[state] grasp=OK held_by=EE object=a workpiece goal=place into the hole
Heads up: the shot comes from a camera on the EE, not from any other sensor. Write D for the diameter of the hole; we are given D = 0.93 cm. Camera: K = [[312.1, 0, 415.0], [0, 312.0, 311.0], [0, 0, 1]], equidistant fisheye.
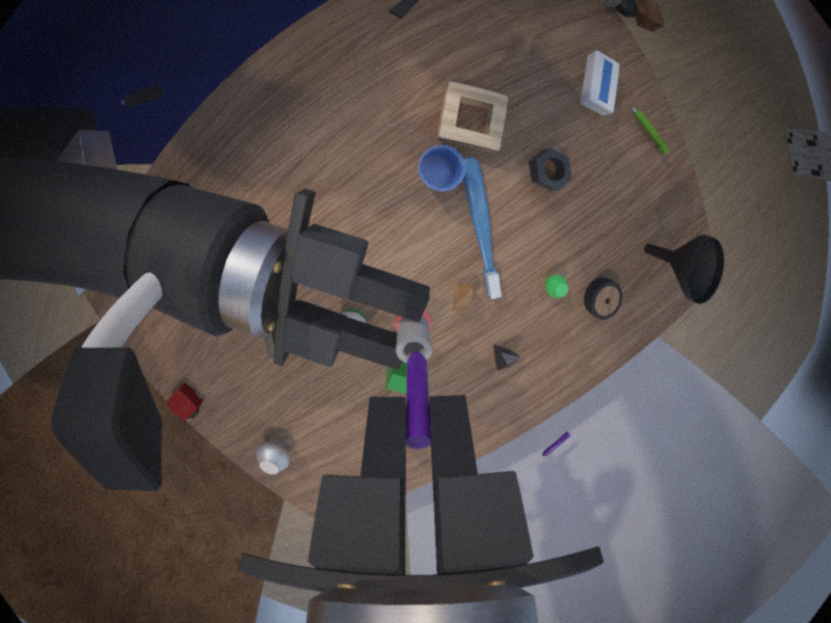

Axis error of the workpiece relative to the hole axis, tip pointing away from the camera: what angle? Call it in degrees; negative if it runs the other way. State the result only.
0.0

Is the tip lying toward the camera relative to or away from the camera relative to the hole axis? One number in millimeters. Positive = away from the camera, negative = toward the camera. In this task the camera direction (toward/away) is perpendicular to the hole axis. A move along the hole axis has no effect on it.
1

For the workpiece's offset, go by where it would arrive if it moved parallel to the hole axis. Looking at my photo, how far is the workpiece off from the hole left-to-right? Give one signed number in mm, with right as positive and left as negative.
+1 mm

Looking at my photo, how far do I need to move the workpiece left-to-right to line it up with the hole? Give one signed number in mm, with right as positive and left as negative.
-1 mm

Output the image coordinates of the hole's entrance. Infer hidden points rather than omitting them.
(413, 351)

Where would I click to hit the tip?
(416, 354)

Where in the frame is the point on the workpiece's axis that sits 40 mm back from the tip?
(418, 426)

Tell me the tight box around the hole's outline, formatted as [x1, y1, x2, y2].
[403, 343, 424, 358]

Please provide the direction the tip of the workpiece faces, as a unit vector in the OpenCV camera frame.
[-0.01, -0.55, 0.84]

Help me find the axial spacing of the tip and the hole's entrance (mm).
1 mm

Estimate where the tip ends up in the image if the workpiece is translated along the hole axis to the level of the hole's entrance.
(416, 352)

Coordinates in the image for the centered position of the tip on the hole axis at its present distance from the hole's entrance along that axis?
(413, 352)
